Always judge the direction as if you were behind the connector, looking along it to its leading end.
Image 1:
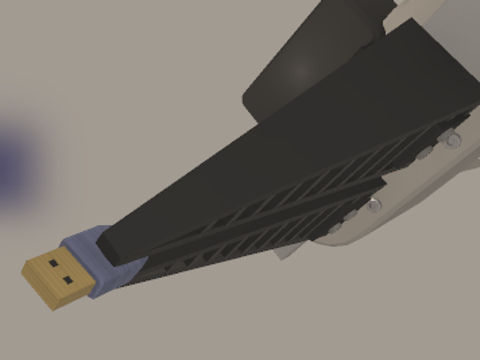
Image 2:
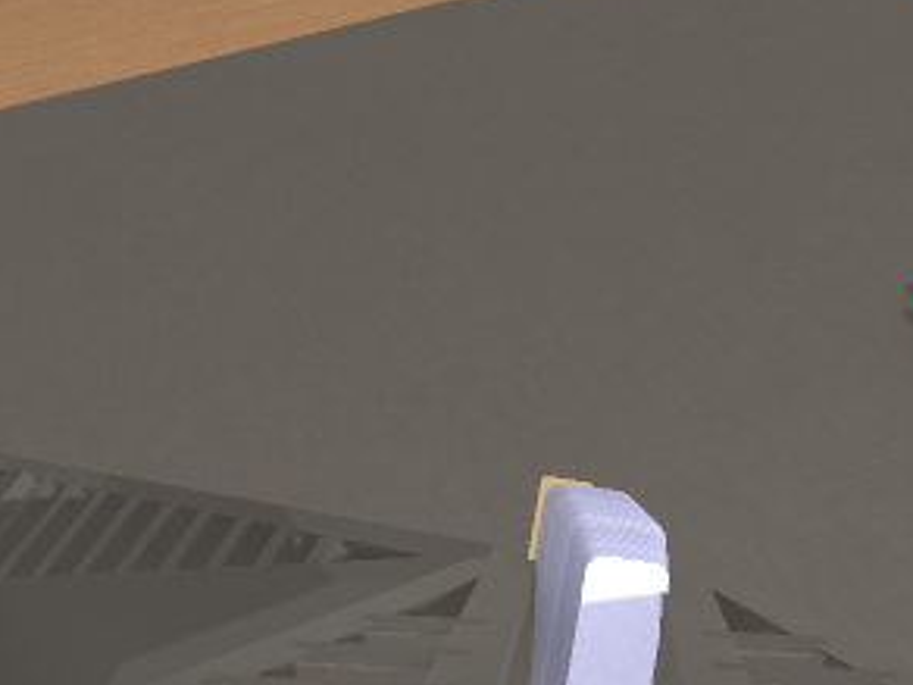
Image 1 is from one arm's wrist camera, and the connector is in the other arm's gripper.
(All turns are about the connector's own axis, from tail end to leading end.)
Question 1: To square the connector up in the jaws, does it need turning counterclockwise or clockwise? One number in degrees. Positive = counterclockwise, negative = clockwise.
8
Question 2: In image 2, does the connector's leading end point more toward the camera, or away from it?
Away
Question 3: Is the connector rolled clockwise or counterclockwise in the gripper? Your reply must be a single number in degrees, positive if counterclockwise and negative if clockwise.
-8
